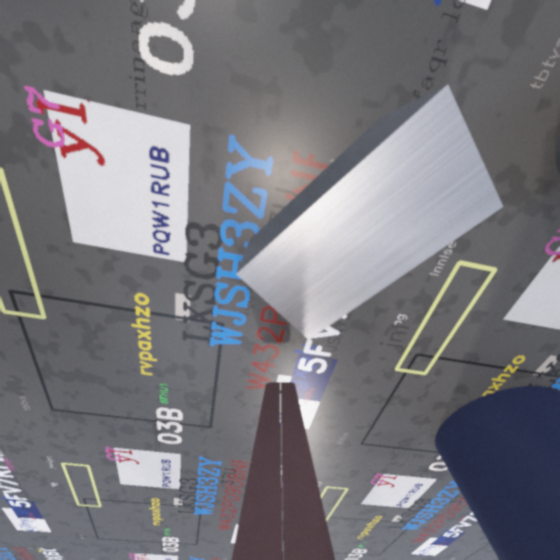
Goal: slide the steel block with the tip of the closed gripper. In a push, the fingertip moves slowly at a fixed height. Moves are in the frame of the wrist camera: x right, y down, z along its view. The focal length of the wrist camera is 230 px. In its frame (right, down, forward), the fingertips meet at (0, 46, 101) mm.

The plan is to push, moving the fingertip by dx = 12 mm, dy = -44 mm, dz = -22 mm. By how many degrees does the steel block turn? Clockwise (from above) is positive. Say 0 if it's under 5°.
0
